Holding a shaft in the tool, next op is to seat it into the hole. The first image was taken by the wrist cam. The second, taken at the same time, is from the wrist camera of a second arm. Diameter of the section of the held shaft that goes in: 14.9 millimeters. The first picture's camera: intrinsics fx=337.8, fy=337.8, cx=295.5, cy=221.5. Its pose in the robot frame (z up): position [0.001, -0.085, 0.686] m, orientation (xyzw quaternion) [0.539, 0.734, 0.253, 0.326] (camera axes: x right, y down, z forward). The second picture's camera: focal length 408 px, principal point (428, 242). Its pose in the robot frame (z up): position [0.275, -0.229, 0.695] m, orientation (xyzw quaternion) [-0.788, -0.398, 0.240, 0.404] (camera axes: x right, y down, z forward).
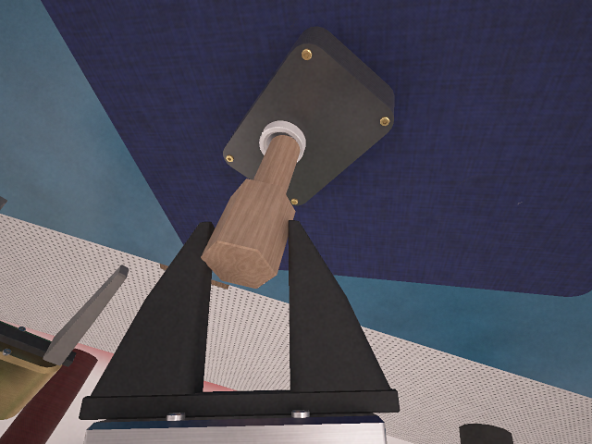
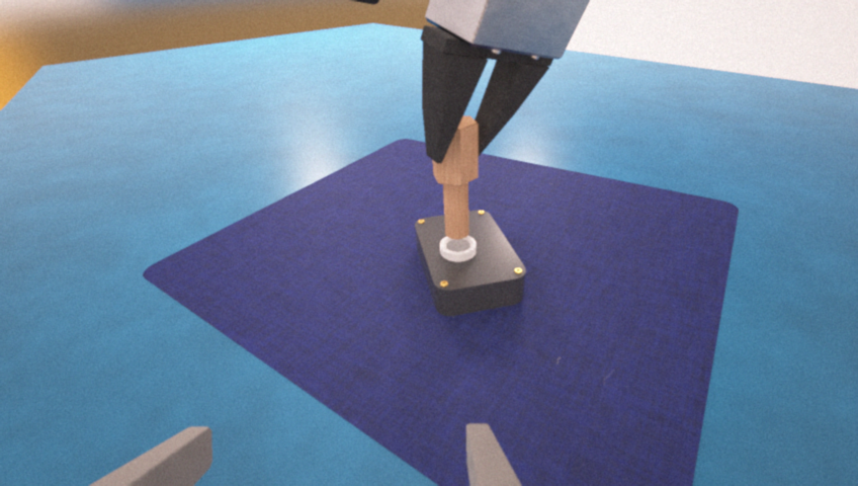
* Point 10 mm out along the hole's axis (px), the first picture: (276, 159)
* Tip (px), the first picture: (284, 148)
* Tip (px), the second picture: (457, 233)
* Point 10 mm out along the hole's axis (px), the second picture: (457, 230)
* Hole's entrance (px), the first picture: (281, 147)
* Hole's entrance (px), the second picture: (458, 243)

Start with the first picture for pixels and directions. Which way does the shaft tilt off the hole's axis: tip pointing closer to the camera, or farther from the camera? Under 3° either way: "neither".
neither
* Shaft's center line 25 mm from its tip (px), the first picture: (271, 181)

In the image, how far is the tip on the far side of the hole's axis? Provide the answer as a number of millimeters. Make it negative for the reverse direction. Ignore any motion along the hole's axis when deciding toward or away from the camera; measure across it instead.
-4
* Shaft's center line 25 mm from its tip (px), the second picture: (456, 197)
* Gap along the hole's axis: 5 mm
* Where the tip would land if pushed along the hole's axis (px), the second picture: (457, 239)
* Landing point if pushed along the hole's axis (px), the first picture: (287, 142)
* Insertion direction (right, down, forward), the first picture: [0.21, -0.72, 0.66]

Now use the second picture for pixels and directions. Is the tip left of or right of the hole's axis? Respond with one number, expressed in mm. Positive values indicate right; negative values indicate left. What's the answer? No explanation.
0
